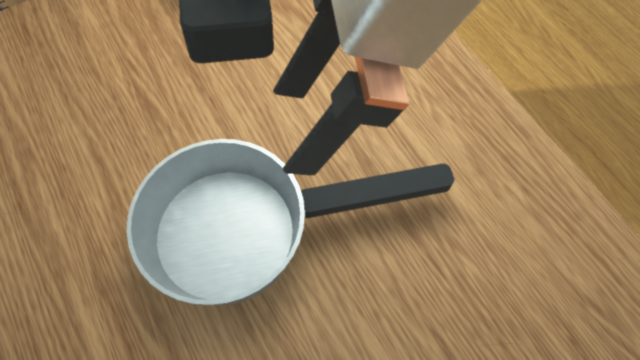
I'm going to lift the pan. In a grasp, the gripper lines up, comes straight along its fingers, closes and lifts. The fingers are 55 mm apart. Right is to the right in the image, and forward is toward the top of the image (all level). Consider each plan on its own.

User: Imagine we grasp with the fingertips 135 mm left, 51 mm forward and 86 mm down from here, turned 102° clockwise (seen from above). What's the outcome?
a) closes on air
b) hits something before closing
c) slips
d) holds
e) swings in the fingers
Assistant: a

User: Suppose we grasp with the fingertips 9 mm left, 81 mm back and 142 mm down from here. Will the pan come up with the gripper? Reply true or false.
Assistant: false

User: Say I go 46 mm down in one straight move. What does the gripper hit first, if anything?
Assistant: Nothing
